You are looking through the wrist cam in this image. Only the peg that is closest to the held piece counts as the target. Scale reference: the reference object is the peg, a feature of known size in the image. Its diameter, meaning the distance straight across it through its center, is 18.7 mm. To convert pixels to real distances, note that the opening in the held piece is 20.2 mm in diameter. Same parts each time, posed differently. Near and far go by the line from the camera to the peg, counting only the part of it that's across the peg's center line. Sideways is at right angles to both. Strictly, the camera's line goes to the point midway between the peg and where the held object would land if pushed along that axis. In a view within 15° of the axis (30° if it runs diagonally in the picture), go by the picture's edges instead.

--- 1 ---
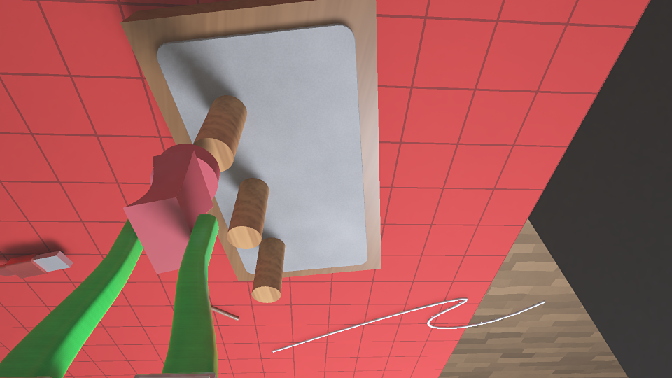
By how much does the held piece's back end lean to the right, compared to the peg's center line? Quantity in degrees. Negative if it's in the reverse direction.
3
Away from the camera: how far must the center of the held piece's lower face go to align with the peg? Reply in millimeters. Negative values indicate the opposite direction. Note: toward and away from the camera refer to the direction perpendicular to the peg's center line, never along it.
-4
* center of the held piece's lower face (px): (189, 170)
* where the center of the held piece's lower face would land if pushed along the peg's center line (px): (195, 157)
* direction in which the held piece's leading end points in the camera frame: [-0.19, -0.49, 0.85]

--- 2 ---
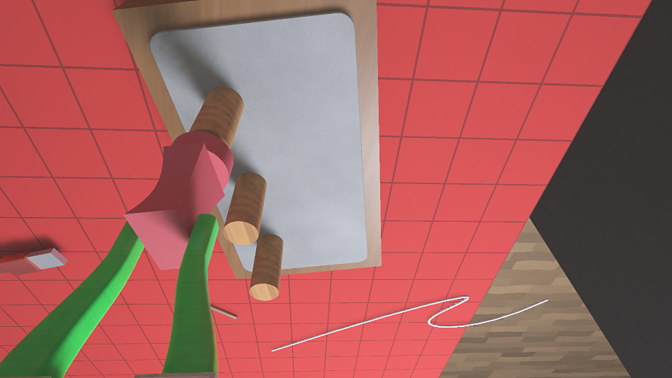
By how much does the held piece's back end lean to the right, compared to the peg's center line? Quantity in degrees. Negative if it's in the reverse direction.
0
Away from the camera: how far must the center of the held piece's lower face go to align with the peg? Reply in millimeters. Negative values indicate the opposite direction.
0
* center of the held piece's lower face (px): (202, 157)
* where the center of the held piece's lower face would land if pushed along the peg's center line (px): (206, 147)
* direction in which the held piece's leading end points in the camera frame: [-0.04, -0.65, 0.76]
